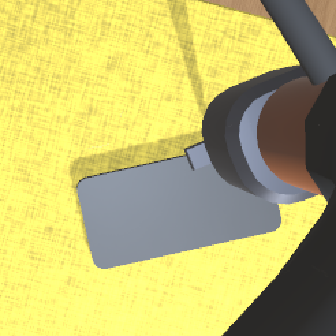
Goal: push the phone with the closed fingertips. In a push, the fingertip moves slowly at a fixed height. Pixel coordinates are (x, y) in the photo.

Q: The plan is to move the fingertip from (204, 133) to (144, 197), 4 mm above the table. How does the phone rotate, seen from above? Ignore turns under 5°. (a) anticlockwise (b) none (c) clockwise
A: a
